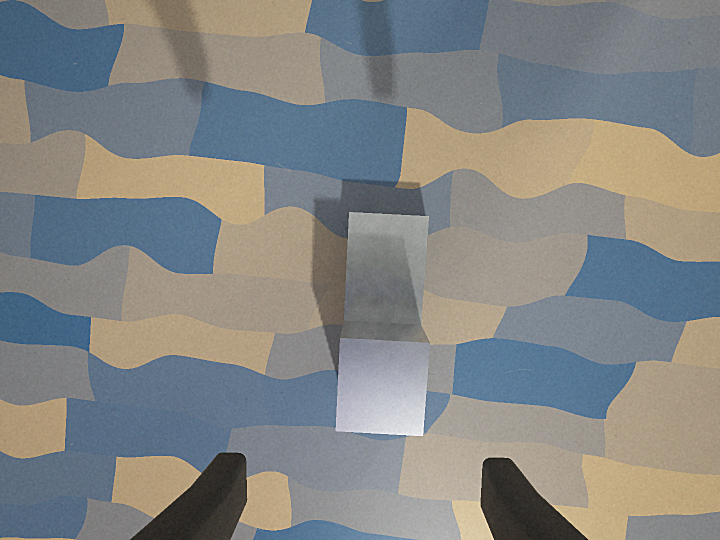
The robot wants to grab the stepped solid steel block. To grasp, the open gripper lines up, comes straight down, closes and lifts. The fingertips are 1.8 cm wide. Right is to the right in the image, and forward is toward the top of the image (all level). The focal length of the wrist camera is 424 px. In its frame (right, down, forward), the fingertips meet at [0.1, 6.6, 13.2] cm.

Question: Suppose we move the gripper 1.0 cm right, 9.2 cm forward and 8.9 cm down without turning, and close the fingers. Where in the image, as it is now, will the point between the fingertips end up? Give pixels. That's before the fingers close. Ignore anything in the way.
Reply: [385, 194]

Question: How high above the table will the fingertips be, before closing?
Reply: 0.9 cm

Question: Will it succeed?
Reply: No.
